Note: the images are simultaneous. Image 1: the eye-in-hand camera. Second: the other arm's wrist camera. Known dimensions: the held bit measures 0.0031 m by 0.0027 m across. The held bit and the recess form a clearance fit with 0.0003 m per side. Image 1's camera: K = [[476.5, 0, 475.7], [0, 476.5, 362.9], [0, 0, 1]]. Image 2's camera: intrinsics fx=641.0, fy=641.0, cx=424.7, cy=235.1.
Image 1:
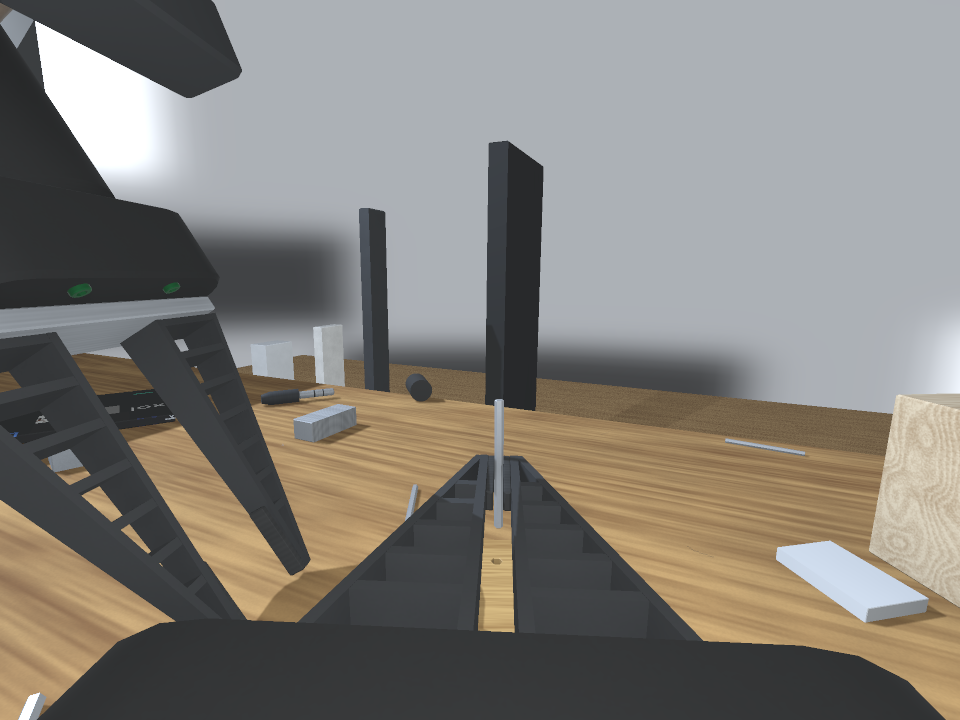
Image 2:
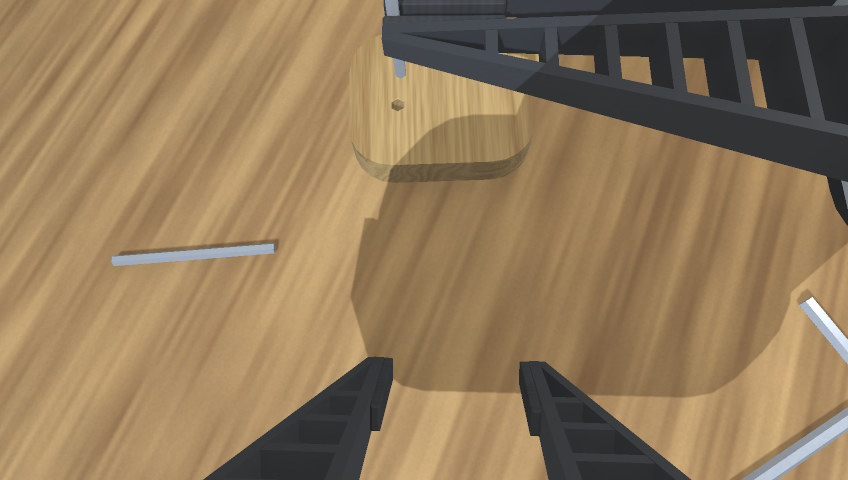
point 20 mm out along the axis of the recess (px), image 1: (497, 507)
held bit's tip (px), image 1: (498, 526)
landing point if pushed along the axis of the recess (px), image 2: (404, 103)
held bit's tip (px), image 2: (400, 73)
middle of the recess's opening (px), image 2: (397, 104)
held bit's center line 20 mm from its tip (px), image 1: (498, 471)
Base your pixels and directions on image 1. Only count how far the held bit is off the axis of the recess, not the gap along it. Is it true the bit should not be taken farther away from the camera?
No
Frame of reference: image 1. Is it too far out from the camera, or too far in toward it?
Too far in toward the camera, 2 mm.
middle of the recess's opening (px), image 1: (496, 561)
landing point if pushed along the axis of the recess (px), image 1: (497, 564)
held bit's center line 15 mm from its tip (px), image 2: (396, 37)
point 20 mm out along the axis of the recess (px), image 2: (391, 61)
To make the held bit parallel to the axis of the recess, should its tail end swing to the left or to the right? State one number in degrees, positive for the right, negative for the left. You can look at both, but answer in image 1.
1
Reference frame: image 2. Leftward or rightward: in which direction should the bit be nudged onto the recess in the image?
Leftward
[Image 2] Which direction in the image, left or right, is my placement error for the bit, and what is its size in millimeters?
Right, 2 mm
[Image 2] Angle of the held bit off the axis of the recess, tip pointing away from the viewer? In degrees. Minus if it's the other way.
1
